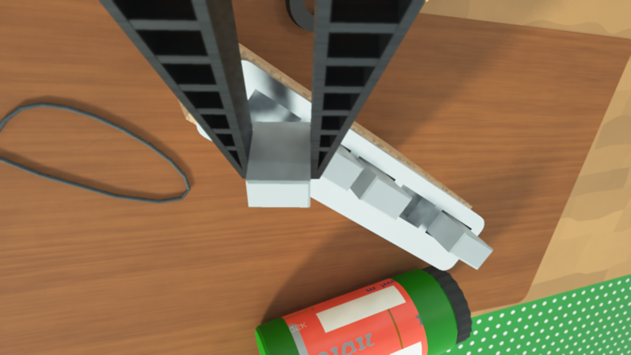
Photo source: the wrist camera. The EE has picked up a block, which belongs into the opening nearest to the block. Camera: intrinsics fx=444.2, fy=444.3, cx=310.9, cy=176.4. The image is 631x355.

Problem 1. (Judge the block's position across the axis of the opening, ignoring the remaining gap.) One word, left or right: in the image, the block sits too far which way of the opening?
right
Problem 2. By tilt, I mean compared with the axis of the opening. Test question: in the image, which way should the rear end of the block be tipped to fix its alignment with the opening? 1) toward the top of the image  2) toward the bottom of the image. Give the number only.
1
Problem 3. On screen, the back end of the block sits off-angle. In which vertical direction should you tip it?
Up
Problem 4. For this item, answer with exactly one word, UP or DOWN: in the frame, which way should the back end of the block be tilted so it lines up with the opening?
UP
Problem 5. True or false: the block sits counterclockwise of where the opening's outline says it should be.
True.
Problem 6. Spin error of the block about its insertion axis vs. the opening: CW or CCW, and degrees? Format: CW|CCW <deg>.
CCW 37
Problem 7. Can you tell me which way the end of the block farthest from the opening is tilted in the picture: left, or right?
Left
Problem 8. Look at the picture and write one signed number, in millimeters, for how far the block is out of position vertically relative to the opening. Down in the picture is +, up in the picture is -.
+2 mm
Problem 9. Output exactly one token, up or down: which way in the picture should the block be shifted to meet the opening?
up
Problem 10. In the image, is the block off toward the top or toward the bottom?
Bottom
